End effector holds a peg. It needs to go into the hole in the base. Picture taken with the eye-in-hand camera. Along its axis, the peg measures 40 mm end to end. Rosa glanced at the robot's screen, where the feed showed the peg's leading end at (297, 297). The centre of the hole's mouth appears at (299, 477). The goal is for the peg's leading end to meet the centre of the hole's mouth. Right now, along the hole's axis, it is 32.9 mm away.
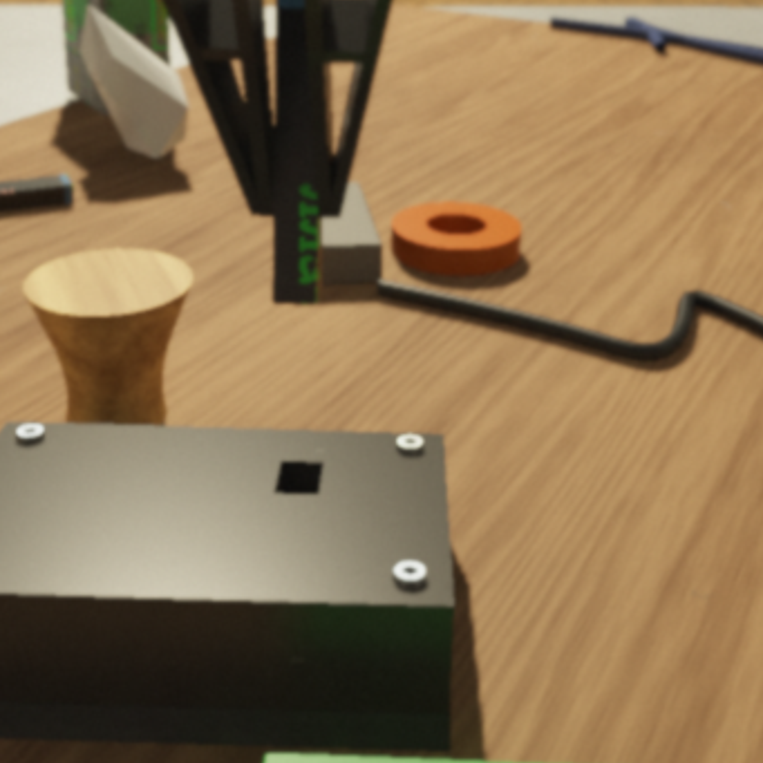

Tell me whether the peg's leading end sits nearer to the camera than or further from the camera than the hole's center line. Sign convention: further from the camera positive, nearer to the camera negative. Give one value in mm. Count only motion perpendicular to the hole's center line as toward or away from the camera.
-12.7
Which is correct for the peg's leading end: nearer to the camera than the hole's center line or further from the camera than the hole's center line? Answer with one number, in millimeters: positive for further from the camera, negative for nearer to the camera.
-12.7
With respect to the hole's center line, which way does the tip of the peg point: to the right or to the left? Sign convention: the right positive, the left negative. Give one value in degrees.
-0.3
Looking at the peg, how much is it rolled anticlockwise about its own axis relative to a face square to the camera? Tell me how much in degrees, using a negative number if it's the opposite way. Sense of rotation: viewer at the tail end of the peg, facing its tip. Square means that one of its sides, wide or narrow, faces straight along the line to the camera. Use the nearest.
-5.0
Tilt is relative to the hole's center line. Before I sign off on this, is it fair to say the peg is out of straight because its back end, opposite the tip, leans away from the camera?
Yes
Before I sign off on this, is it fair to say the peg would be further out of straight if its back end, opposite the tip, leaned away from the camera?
Yes
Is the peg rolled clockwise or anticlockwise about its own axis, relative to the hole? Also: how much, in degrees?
0.0°
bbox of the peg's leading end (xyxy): [272, 289, 321, 305]
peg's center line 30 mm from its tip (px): (300, 69)
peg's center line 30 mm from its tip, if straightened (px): (298, 72)
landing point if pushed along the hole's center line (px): (296, 522)
